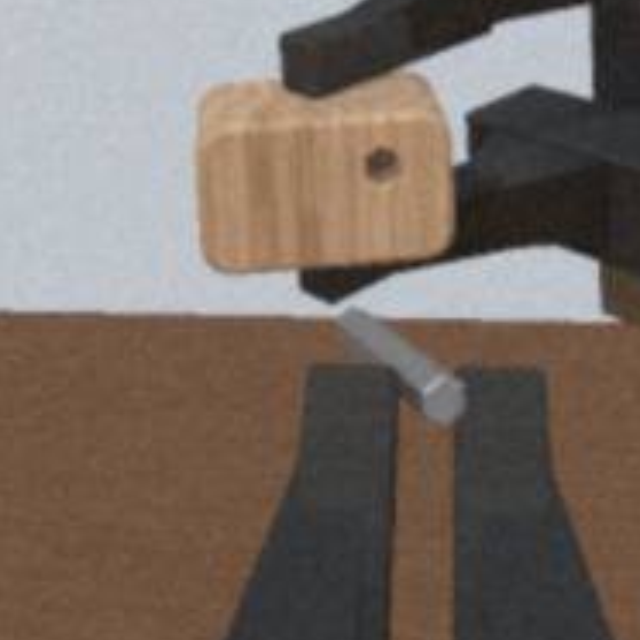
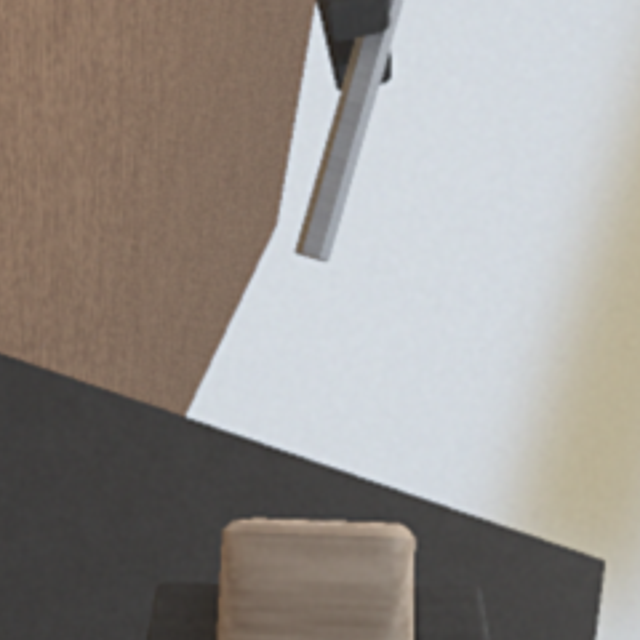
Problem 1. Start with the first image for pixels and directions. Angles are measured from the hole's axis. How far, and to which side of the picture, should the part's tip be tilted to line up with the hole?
12° to the right

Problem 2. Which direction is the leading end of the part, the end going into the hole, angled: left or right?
left

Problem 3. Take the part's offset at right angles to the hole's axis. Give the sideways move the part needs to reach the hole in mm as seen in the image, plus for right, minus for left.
+6.7 mm

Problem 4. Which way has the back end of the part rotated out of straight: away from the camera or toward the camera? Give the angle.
Toward the camera, 13°

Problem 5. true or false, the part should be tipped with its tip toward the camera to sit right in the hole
true

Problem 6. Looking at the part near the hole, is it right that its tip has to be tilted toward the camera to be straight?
Yes

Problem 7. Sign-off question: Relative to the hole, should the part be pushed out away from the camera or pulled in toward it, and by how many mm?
In toward the camera, 3.9 mm

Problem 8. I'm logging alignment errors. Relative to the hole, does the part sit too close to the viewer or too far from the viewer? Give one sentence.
It sits too far from the viewer.

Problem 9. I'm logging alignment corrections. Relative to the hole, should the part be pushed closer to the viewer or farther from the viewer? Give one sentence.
It should be pushed closer to the viewer.
